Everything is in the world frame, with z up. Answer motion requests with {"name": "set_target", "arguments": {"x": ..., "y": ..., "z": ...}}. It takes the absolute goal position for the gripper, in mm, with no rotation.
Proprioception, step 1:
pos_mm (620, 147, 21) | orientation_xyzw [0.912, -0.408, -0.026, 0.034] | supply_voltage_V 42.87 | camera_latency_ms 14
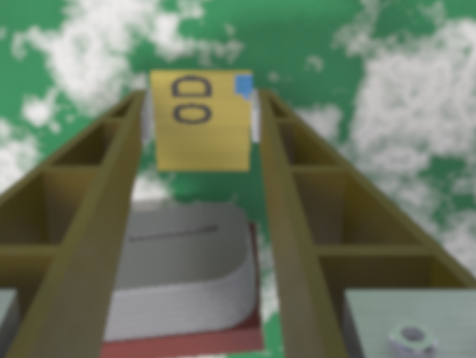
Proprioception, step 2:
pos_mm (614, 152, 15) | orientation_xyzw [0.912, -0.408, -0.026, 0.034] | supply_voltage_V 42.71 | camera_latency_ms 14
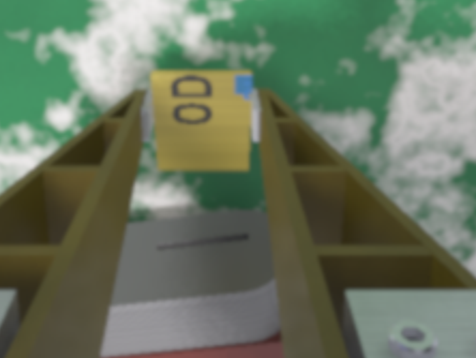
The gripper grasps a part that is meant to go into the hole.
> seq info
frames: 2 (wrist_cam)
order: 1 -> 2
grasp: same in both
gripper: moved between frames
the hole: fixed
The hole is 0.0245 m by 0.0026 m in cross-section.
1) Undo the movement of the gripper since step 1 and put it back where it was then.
{"name": "set_target", "arguments": {"x": 620, "y": 147, "z": 21}}
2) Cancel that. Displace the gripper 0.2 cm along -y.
{"name": "set_target", "arguments": {"x": 614, "y": 150, "z": 15}}
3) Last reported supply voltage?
42.71 V
